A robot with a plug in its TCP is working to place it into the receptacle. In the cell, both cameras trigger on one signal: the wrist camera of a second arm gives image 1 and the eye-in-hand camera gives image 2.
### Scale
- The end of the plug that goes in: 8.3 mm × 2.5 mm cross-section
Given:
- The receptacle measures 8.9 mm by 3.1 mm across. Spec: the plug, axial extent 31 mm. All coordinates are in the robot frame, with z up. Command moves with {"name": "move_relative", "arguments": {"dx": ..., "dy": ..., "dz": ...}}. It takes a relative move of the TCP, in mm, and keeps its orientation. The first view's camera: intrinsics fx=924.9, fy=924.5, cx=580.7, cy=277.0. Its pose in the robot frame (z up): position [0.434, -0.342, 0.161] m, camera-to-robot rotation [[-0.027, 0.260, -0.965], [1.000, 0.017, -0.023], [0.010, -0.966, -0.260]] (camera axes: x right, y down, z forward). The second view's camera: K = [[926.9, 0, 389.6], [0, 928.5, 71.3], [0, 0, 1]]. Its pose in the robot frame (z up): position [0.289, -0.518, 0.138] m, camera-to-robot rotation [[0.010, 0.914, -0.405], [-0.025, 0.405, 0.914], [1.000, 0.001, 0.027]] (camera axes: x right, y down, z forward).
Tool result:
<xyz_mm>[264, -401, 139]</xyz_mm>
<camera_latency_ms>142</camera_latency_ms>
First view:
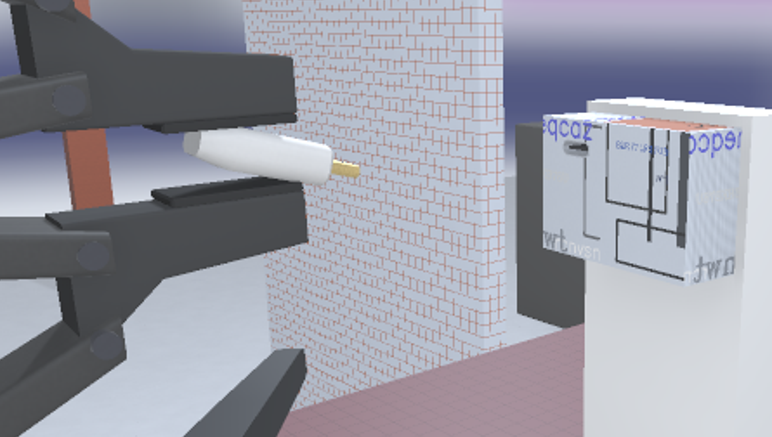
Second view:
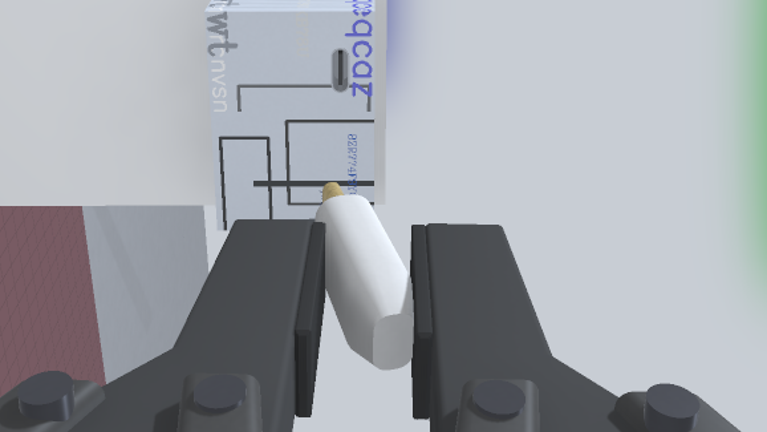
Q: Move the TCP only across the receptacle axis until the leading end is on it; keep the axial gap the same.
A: {"name": "move_relative", "arguments": {"dx": 0, "dy": 0, "dz": 0}}
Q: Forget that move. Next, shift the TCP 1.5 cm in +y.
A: {"name": "move_relative", "arguments": {"dx": 0, "dy": 15, "dz": 0}}
